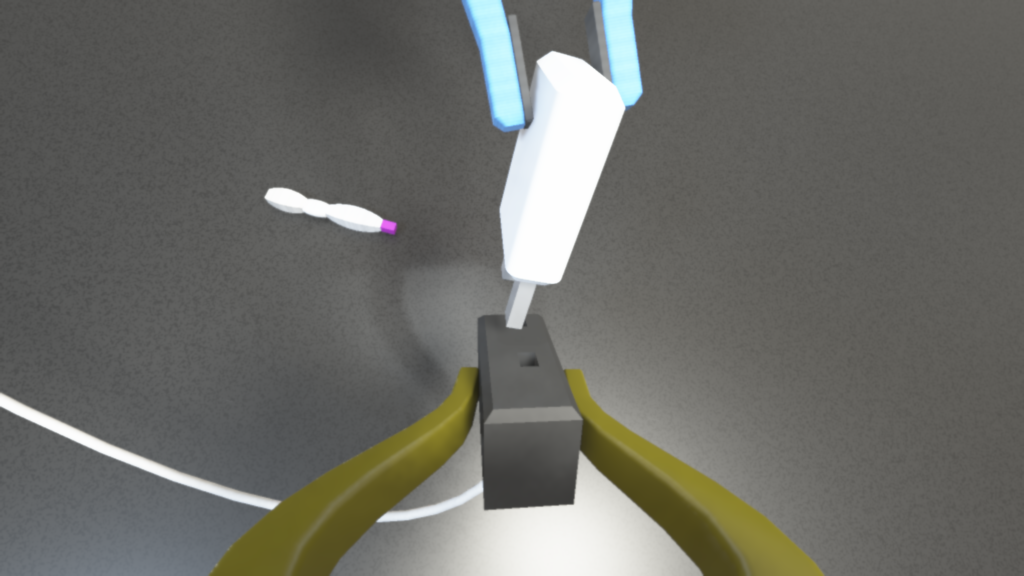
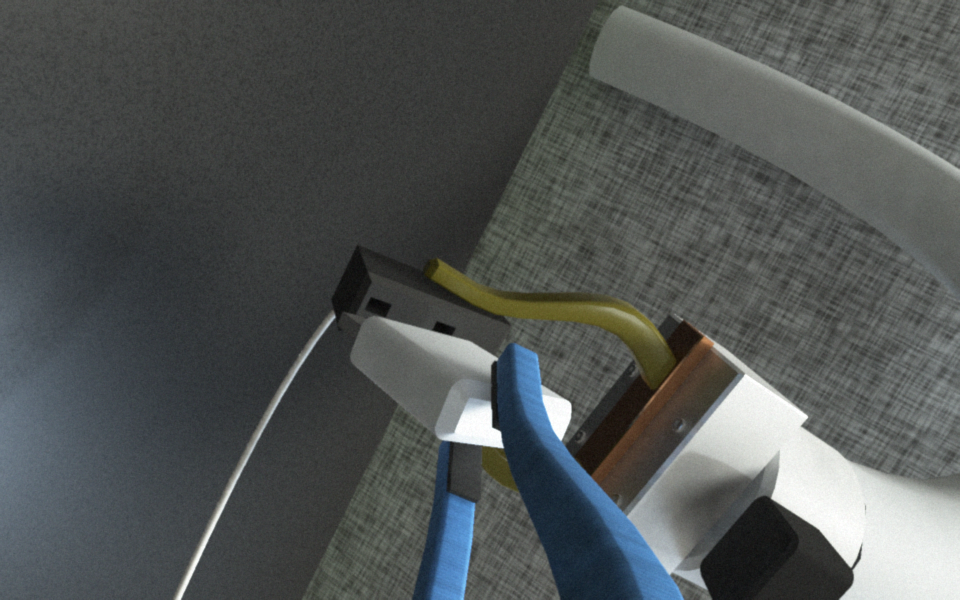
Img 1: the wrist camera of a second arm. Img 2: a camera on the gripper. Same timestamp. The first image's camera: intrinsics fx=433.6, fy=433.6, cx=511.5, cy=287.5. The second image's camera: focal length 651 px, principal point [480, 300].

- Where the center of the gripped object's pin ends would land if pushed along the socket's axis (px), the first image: [509, 323]
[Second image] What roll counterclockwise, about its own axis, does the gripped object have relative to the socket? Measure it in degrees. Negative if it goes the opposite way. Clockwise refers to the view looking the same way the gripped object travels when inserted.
0
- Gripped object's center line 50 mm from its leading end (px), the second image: [486, 403]
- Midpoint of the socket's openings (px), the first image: [522, 338]
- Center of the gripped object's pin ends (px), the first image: [510, 296]
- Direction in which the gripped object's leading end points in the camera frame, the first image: [-0.24, 0.80, 0.56]
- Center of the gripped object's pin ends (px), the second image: [382, 328]
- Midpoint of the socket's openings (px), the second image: [411, 319]
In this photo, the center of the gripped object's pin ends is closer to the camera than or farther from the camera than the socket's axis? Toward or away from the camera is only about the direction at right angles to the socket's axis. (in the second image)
Closer
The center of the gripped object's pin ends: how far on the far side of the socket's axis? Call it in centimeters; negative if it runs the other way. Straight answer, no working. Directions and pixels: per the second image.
-0.52
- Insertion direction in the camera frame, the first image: [-0.03, 0.93, 0.36]
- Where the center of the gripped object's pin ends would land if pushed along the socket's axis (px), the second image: [377, 316]
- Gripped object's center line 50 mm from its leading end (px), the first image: [563, 119]
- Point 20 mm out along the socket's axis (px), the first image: [525, 268]
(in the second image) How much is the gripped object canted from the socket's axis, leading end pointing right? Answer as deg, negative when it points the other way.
-18
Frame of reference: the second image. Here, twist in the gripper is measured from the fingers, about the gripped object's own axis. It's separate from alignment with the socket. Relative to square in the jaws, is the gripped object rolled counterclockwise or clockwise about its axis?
Clockwise
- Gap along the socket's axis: 0.84 cm
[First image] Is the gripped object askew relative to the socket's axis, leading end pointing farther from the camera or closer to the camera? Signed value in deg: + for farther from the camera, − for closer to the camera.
+14
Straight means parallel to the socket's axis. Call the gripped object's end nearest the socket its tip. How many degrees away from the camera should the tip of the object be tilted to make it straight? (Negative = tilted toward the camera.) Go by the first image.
-14°
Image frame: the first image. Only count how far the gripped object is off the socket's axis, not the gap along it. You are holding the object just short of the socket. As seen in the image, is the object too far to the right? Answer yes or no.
No
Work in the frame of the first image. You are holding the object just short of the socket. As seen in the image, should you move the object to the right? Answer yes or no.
Yes
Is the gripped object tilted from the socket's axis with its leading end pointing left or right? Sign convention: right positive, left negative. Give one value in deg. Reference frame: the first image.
-13
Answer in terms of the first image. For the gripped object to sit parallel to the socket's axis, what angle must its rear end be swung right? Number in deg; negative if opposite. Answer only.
-13
